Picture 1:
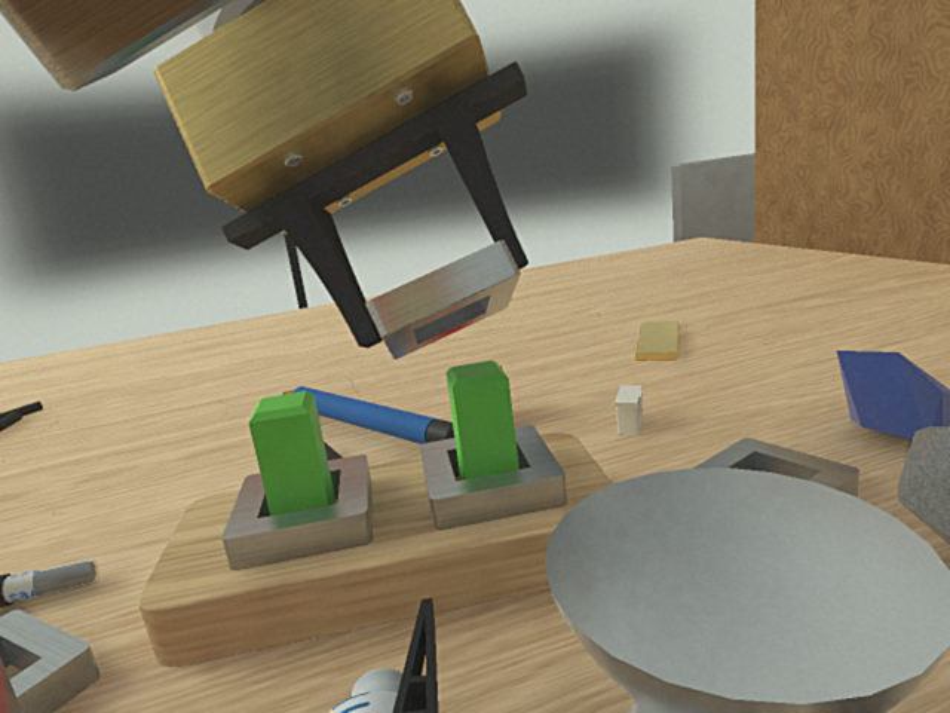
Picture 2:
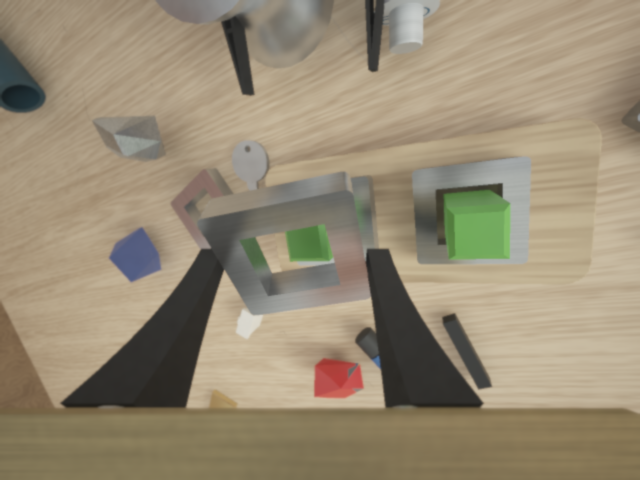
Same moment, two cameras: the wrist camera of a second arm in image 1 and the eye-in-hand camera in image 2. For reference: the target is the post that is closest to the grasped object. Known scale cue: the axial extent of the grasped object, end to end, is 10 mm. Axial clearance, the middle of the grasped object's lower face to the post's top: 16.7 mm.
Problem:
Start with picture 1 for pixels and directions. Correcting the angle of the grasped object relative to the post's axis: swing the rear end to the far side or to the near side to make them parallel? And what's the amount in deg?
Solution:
24° to the near side
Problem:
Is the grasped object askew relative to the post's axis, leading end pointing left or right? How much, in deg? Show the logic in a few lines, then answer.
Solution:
Leading end at (452,321)
10 mm back along its center line: (437,289)
If it were straight, that would be at (447,286)
The difference has a component of 11.2 px left
At about 3.56 px/mm, that's 11.2 / 3.56 = 3.1 mm
Its rear end leans asin(3.1 / 10) = 18° that way, so its leading end points right
Answer: 18° right
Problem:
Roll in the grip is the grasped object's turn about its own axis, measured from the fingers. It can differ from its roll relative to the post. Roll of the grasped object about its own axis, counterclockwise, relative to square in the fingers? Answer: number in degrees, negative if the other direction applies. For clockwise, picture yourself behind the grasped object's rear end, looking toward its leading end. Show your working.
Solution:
Across its leading end, its midline runs from (388,350) to (514,292)
Square in the fingers, that would run from (391,352) to (514,288)
So it's rolled about 13° counterclockwise
Answer: 13
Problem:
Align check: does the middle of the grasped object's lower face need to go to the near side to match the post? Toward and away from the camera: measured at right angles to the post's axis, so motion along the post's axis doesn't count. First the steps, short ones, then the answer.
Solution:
Picture 1: leading end at (452,321), post at (475,369)
Picture 2: leading end at (295,241), post at (303,241)
Let g be the gap along the axis, d the offset away from picture 1's camera, and s the offset to the right in picture 1
s ≈ -4.8 mm
In picture 1 it looks 14.3 mm out along the axis: 0.95 g + 0.31 d = 14.3
In picture 2 it looks -1.5 mm across the axis (down is positive): 0.83 d - 0.56 s = -1.5
Solving: g = 16.7 mm, d = -5.0 mm
Answer: no
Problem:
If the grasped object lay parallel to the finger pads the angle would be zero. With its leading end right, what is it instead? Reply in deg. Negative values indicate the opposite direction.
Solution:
0
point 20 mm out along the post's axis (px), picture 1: (467,303)
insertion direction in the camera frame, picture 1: [0.12, 0.95, 0.29]
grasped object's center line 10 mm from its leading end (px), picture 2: (293,263)
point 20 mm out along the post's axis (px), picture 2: (277,259)
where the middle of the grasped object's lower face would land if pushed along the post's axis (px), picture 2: (315,228)
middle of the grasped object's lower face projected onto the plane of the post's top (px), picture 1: (459,376)
